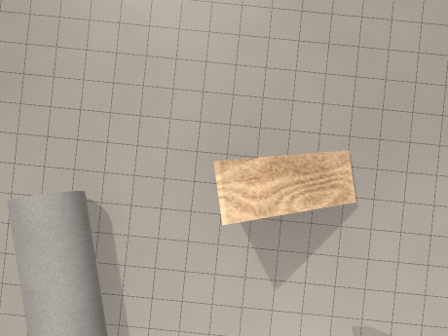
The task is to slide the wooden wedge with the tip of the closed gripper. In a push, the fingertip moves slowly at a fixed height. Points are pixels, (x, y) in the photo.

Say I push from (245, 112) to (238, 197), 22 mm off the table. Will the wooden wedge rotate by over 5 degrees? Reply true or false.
true
